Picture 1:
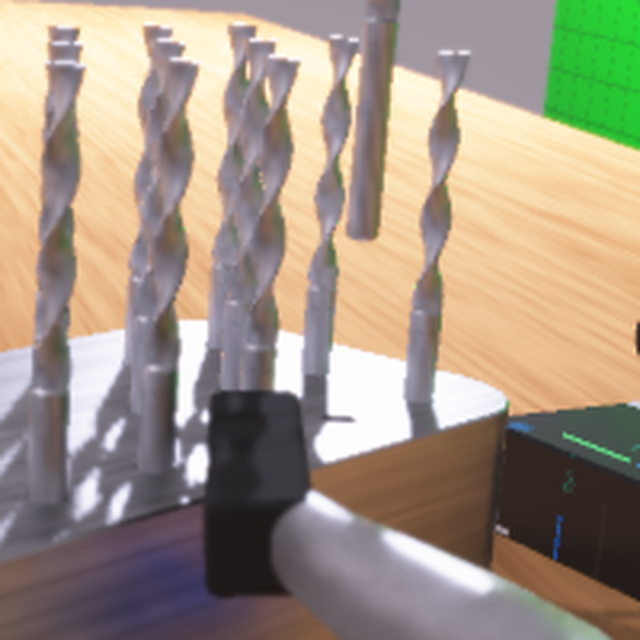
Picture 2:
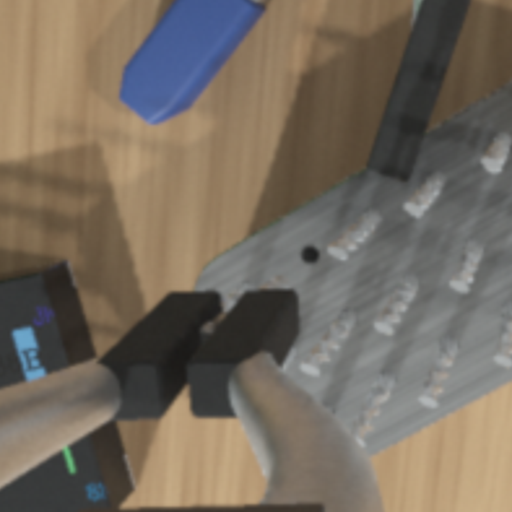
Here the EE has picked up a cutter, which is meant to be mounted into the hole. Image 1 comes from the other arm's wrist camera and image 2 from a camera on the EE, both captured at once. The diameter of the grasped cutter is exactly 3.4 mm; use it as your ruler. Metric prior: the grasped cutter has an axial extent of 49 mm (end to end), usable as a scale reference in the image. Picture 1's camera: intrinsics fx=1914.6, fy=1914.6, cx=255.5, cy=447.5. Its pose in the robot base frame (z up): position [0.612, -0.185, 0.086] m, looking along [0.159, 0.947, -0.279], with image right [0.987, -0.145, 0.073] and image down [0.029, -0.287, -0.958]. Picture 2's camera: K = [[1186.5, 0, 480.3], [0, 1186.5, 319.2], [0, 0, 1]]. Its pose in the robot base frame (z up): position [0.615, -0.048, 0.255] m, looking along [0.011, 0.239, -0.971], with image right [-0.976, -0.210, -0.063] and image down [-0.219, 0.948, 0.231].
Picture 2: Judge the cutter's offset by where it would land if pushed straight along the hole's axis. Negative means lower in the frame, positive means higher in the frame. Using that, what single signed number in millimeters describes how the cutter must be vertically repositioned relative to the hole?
+2.1 mm
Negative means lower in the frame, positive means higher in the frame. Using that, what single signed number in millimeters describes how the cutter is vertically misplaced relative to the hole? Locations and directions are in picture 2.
-2.1 mm
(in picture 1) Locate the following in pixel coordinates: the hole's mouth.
(340, 418)
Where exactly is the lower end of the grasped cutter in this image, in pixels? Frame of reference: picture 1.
(362, 238)
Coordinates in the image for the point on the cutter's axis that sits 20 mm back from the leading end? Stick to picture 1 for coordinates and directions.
(379, 38)
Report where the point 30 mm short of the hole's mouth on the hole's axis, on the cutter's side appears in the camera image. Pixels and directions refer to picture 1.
(366, 125)
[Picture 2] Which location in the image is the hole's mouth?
(310, 254)
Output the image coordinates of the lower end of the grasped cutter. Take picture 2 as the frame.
(280, 284)
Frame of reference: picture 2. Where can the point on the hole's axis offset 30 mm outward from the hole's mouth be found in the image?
(273, 286)
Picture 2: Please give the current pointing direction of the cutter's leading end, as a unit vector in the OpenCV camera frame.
[0.03, -0.17, 0.98]
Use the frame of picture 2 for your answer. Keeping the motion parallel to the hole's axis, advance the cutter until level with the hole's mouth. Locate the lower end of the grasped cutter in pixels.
(302, 265)
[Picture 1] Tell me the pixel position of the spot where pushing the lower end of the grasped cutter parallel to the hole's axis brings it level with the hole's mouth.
(346, 413)
